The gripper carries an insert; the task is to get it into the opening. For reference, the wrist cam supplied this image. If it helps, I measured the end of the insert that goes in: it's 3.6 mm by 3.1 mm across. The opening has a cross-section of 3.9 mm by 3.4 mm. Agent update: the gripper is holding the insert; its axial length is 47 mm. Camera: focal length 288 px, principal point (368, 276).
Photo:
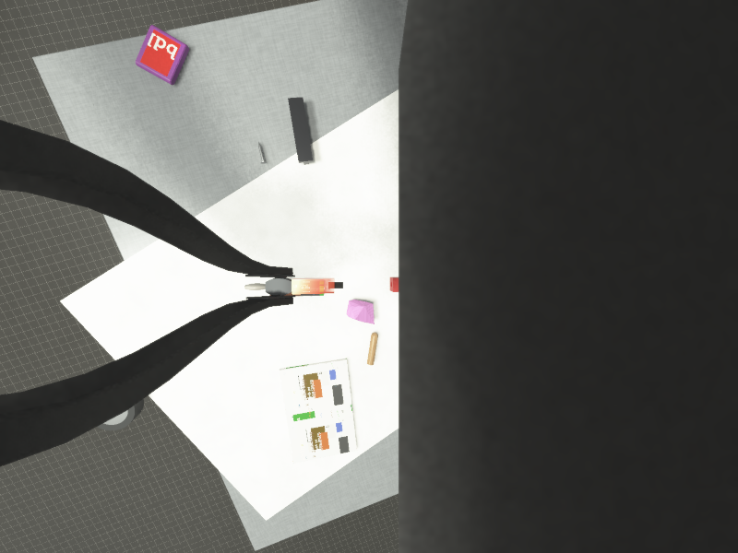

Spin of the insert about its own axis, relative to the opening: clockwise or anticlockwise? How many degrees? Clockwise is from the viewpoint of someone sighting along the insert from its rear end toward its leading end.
Can't tell exactly from this view: probably between 10.0° clockwise and 55.0° anticlockwise. I'd look again from closer, or from another side.

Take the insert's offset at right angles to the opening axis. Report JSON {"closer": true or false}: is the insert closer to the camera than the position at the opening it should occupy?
{"closer": true}

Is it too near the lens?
Yes

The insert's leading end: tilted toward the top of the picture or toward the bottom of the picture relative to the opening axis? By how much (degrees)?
Up, 0.1°
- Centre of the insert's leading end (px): (343, 285)
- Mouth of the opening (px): (391, 284)
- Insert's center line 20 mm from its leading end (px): (302, 285)
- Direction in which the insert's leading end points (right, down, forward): [0.99, -0.01, 0.13]
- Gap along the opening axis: 29 mm
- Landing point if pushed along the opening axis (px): (399, 284)
